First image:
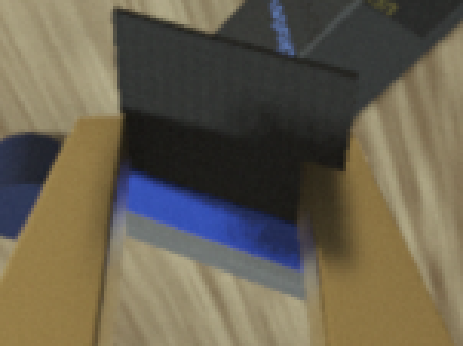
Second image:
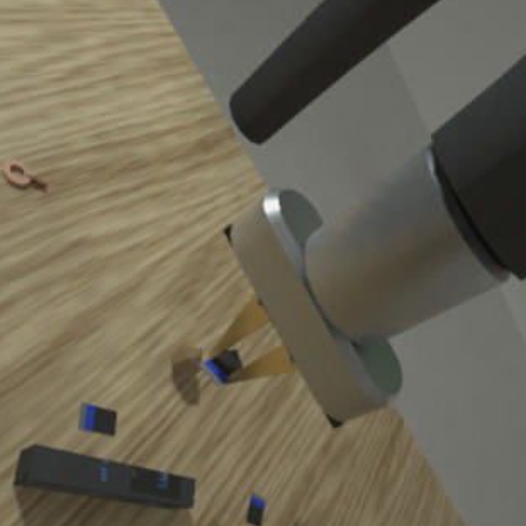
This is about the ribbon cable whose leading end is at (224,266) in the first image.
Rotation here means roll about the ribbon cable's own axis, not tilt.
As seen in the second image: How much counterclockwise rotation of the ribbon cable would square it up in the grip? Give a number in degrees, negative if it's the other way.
-19

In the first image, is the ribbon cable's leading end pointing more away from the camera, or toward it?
away

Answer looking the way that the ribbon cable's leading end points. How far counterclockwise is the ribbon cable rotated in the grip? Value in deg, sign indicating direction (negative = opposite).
-19

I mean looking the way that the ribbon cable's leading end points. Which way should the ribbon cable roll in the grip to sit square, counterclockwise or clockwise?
counterclockwise

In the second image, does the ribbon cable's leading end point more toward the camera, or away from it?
toward
